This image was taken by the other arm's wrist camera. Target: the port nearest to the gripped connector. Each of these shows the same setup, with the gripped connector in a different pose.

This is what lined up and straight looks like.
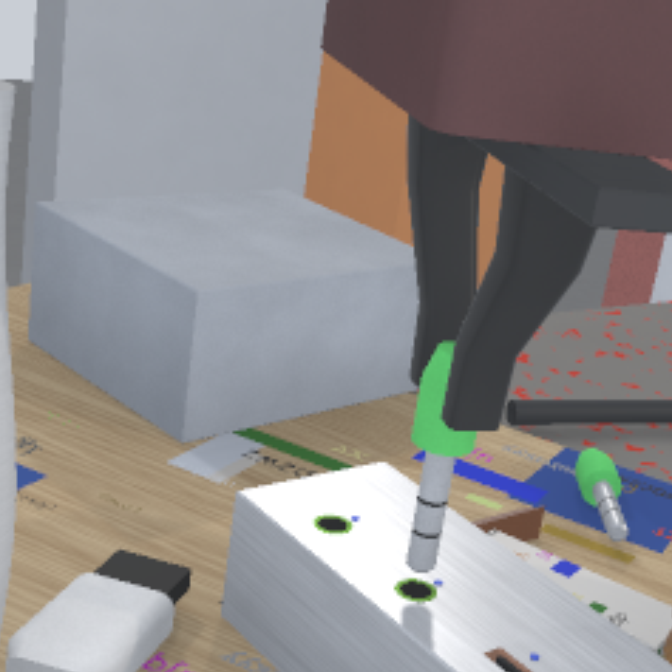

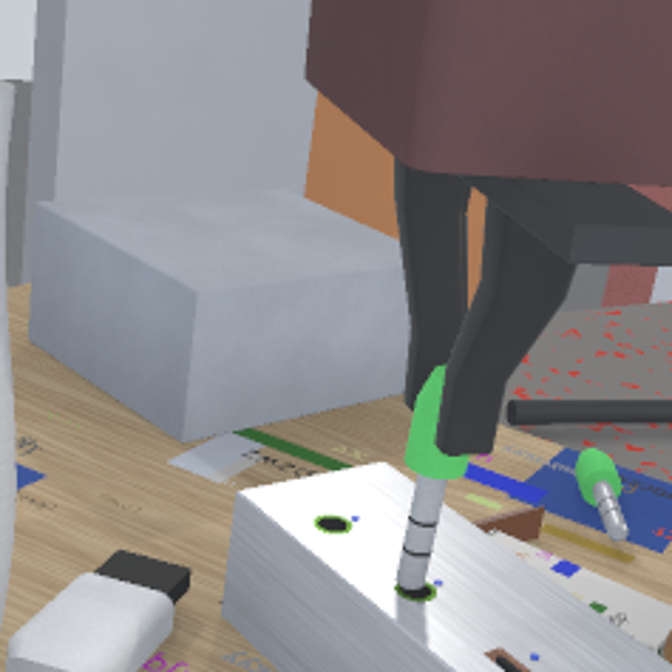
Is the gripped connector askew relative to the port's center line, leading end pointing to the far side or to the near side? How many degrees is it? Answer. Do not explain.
Far side, 2°
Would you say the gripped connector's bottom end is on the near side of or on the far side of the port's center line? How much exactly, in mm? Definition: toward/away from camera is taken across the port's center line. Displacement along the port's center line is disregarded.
Far side, 1.6 mm
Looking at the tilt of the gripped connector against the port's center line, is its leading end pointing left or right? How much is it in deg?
Left, 2°
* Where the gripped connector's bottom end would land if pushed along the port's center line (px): (409, 585)

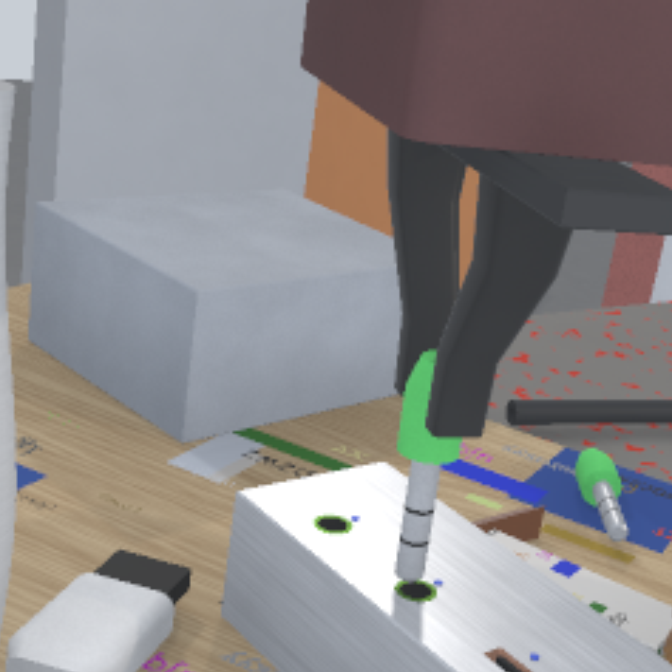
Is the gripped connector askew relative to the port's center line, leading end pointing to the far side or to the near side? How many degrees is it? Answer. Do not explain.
Near side, 1°
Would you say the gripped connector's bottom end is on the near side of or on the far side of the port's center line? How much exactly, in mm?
Far side, 1.6 mm
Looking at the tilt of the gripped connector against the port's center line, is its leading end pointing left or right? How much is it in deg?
Right, 1°
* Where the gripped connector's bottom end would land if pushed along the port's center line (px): (407, 585)

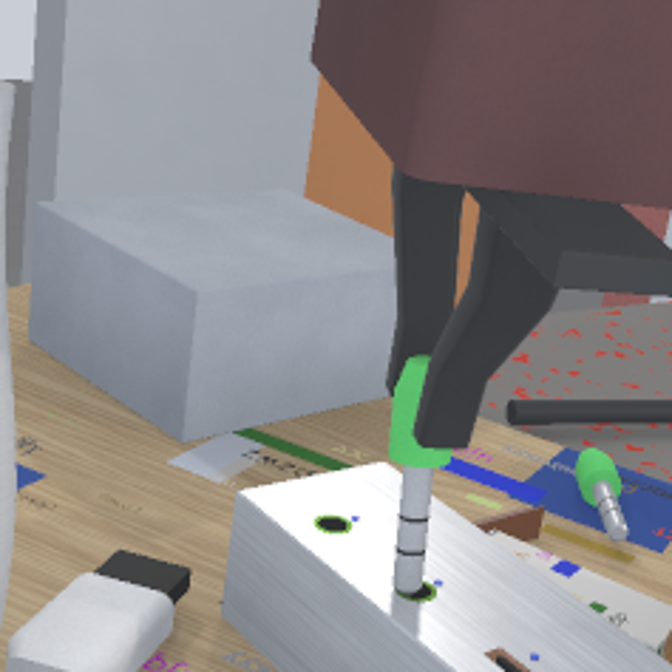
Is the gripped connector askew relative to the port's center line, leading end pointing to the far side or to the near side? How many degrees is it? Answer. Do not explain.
Near side, 6°
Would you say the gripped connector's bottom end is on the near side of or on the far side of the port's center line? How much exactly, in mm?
Near side, 0.9 mm
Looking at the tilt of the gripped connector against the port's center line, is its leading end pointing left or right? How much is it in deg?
Right, 4°
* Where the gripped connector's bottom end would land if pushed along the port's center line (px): (406, 590)

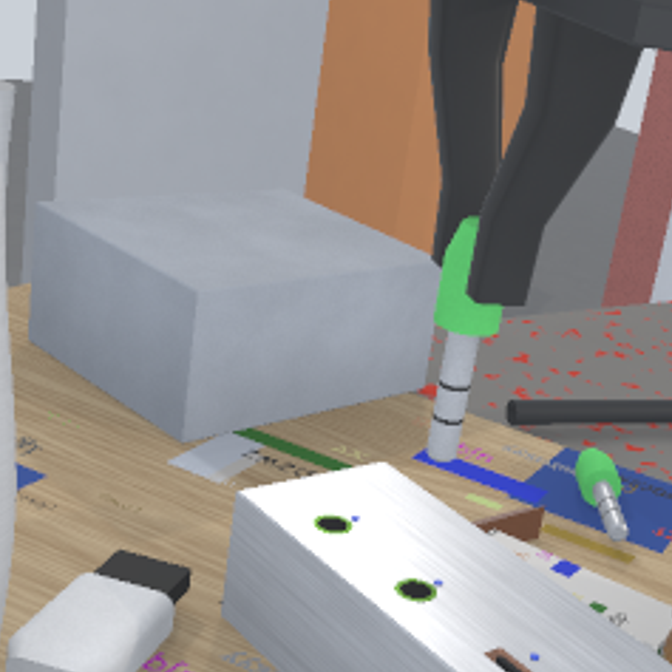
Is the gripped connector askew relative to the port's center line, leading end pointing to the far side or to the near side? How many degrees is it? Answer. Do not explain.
Far side, 1°
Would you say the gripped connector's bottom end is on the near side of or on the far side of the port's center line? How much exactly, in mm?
0.0 mm
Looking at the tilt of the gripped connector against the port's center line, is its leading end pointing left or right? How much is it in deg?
0°
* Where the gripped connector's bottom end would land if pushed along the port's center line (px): (416, 590)

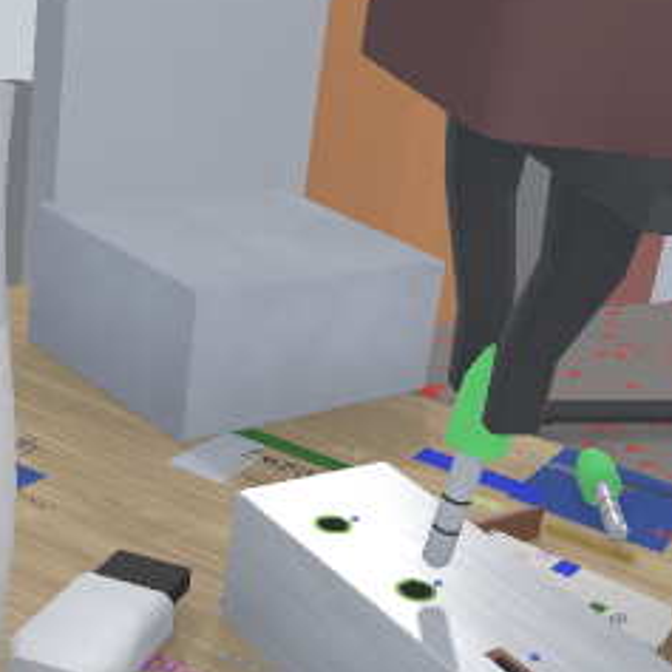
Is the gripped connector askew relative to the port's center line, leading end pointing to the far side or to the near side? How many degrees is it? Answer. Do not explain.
Far side, 2°
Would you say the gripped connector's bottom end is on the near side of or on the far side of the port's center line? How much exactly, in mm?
Far side, 1.8 mm
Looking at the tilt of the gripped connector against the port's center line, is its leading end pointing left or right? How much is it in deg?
Left, 7°
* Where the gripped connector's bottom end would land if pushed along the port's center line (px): (429, 588)
